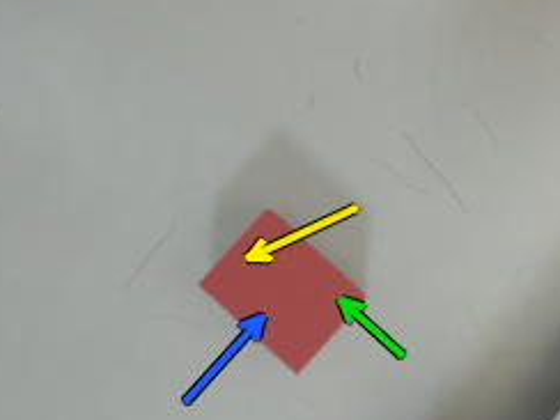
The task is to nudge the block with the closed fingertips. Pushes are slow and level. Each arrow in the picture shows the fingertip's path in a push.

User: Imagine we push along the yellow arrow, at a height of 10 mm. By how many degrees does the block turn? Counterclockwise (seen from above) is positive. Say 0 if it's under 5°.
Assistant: 42
